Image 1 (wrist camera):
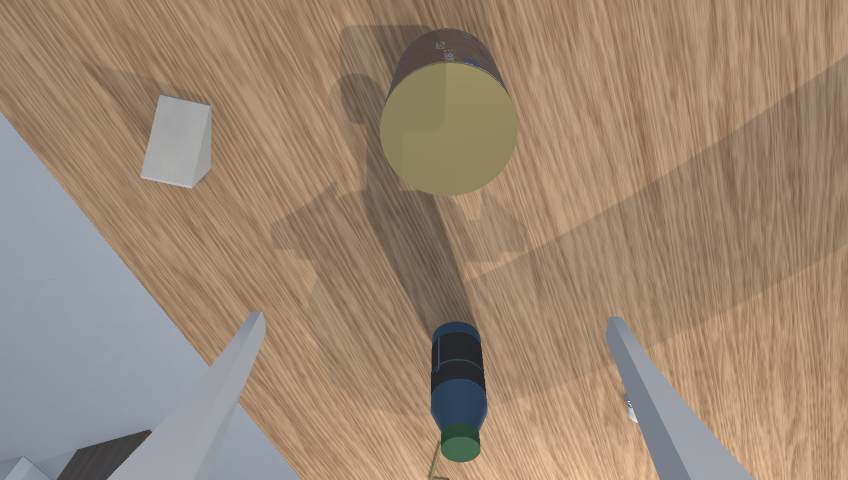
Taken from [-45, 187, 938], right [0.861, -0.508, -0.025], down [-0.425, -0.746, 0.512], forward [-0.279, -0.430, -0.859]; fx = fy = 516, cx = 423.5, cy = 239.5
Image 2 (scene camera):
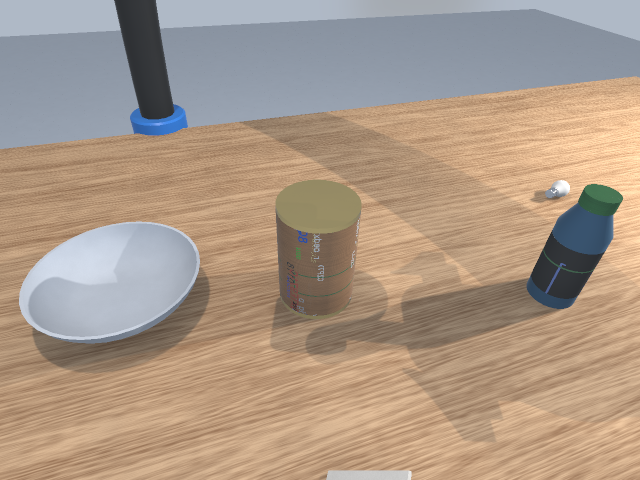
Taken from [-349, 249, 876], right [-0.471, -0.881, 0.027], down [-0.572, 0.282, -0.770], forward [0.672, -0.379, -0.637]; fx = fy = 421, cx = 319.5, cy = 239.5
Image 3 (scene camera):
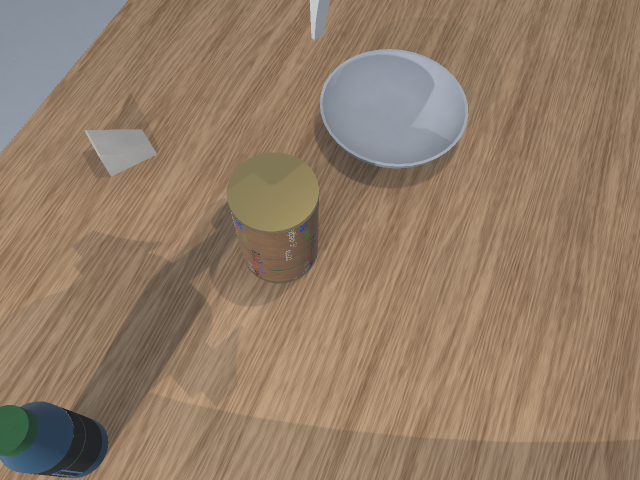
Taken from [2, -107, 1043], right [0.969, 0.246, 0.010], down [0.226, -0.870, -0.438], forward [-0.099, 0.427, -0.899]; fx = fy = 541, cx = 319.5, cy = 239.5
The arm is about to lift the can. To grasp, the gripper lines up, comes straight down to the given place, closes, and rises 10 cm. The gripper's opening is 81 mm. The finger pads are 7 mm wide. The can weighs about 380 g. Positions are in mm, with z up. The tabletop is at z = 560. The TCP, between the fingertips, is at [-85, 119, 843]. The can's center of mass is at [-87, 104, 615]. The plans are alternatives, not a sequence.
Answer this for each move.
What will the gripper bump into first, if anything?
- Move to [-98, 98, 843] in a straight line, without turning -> Nothing
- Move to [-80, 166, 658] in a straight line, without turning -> Nothing
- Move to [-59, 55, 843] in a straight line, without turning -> Nothing
